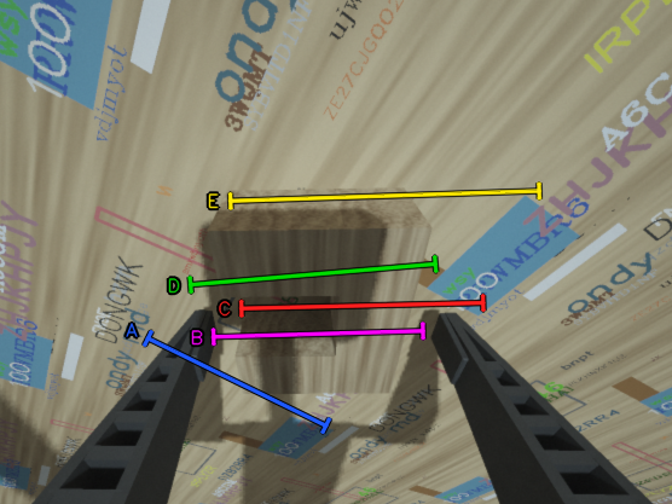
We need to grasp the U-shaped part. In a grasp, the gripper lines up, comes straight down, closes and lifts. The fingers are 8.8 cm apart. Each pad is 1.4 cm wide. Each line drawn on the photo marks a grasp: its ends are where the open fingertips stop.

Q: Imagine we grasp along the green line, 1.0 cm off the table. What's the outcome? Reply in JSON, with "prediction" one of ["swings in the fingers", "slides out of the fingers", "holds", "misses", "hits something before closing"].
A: {"prediction": "holds"}
